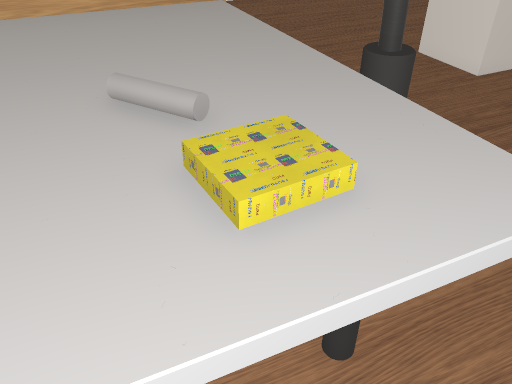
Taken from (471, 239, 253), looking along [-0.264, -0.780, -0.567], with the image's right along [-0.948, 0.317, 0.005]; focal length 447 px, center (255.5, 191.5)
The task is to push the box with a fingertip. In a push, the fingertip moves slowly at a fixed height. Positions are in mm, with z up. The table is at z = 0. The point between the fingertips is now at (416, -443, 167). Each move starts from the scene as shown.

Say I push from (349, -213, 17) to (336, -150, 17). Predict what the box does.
It slides along with almost no turn.

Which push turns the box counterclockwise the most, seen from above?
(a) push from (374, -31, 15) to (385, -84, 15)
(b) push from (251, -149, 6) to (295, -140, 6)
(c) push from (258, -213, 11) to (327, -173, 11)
(c)

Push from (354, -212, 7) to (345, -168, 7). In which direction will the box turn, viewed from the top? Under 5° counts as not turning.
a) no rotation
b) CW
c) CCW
a

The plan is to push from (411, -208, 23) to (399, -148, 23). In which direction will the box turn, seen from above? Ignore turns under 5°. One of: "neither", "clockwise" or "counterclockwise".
counterclockwise

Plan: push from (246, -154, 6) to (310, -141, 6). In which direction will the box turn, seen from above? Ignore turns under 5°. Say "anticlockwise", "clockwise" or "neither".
neither

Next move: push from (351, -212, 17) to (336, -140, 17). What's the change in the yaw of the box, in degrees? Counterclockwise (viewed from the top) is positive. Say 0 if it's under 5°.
0

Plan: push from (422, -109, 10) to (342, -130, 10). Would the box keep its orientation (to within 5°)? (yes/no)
yes
